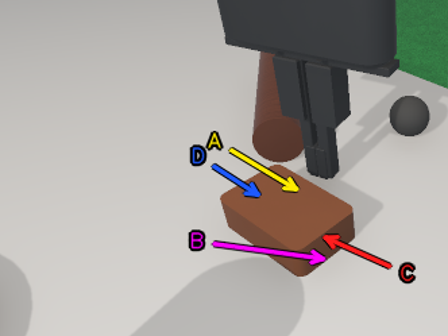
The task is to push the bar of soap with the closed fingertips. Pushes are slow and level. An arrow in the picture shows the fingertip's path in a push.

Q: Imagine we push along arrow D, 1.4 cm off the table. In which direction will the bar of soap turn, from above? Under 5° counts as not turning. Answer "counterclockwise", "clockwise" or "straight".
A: straight

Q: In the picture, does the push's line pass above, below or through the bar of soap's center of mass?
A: Through it

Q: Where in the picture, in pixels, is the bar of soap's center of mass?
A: [288, 216]

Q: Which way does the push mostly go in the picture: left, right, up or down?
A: right

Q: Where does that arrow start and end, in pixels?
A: From [214, 166] to [257, 194]
